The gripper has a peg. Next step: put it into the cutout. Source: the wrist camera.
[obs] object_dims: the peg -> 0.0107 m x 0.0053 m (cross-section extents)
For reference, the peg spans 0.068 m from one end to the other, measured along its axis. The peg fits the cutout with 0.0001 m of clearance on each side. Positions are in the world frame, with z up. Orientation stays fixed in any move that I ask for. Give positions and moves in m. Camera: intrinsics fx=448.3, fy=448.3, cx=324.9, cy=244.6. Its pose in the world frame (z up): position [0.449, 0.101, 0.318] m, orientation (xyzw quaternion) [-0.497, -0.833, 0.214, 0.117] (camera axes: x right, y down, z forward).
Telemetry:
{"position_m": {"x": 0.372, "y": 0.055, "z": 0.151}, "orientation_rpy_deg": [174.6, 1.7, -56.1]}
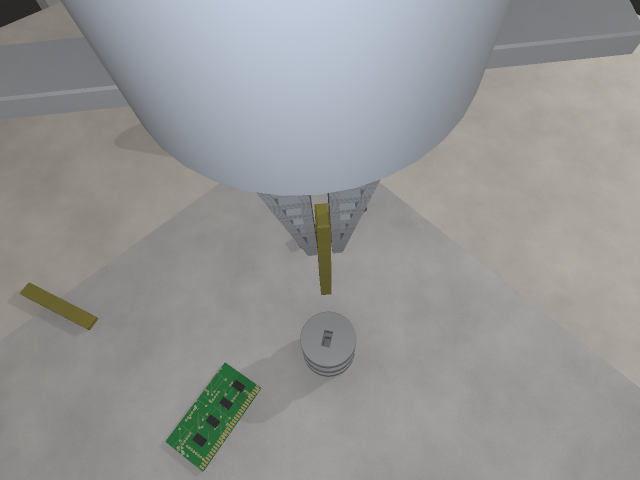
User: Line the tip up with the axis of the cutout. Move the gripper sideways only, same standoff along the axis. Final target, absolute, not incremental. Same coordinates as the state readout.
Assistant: {"x": 0.374, "y": 0.055, "z": 0.151}
